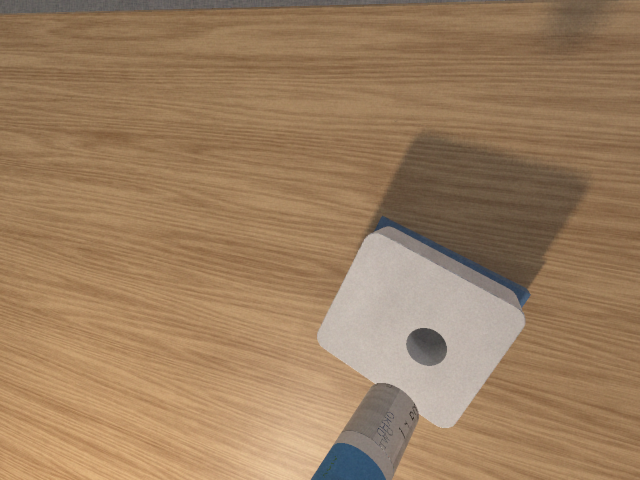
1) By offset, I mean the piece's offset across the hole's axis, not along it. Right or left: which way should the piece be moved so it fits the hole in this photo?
right

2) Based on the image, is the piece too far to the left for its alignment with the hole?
Yes

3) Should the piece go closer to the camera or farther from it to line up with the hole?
Farther

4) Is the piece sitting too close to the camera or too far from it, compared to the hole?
Too close

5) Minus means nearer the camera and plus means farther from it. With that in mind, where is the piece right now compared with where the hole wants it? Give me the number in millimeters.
-1.2 mm

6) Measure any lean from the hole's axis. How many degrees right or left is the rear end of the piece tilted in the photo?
7.7° left.

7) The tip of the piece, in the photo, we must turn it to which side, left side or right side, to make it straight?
left

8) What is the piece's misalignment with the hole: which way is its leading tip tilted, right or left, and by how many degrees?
Right, 7.7 degrees

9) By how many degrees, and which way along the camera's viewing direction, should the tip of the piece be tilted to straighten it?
17.1° away from the camera

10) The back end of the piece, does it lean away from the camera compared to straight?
Yes

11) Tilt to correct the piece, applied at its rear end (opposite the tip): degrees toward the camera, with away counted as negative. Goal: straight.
17.1°
